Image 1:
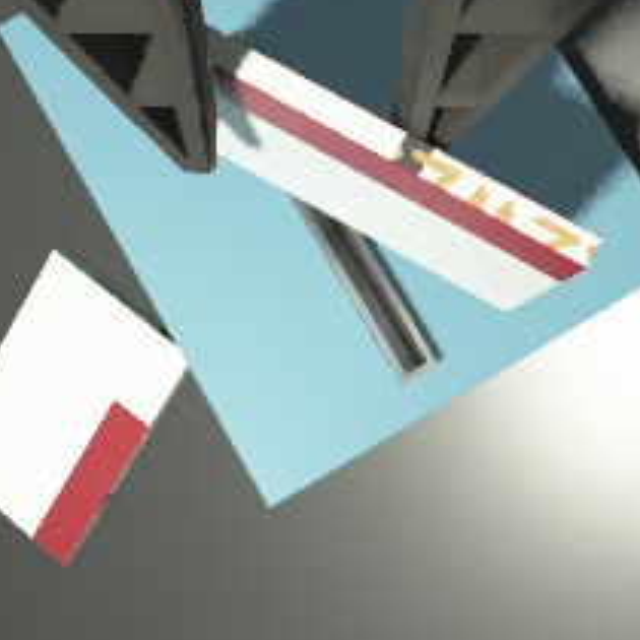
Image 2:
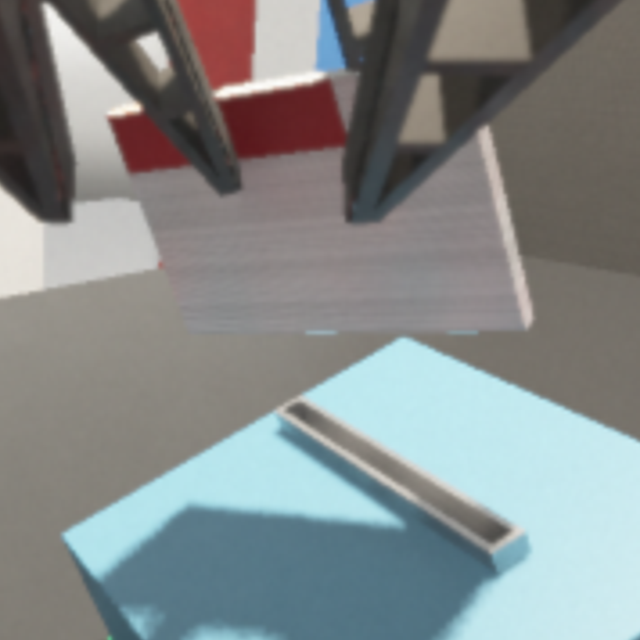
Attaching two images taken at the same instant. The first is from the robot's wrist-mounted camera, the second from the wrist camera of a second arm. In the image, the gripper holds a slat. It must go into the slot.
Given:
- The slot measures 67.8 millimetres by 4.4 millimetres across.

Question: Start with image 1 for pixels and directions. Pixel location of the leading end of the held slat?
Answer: [316, 193]
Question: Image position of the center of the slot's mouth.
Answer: [318, 202]
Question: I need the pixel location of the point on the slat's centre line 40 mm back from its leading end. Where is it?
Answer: [319, 119]
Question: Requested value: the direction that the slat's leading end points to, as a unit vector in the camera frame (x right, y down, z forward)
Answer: [0.00, 0.14, 0.99]
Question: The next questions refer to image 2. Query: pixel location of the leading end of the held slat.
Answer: [345, 328]
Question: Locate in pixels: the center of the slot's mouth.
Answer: [382, 462]
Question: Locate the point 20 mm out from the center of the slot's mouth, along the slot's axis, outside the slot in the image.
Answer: [353, 371]
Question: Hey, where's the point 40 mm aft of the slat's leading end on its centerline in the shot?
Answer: [279, 118]
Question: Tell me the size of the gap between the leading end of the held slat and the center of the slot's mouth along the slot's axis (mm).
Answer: 26.6 mm
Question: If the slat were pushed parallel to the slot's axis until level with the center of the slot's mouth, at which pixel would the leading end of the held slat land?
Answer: [384, 449]
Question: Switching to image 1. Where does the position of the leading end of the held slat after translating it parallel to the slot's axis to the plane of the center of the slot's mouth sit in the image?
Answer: [314, 225]
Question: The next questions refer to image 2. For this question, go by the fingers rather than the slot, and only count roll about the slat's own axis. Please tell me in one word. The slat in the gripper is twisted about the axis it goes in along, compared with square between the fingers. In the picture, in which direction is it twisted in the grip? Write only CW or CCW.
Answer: CW
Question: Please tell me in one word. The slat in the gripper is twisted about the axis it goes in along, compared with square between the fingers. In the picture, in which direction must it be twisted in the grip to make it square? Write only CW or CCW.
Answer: CCW
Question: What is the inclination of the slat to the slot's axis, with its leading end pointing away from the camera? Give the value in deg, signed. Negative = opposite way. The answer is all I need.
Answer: 0
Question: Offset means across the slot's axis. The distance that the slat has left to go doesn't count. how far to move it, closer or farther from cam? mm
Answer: closer, 3.9 mm
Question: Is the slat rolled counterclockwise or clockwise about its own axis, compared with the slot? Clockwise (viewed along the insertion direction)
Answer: Counterclockwise
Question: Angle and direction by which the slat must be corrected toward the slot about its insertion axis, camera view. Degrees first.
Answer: 31° clockwise
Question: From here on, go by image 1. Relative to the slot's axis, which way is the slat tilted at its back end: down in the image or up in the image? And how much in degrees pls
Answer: 0 degrees
